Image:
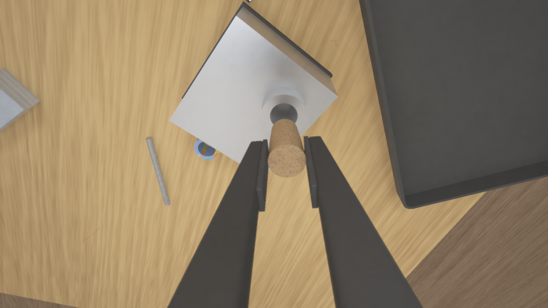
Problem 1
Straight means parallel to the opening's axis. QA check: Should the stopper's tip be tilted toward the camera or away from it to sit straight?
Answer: The tip should be tilted 4° toward the camera.
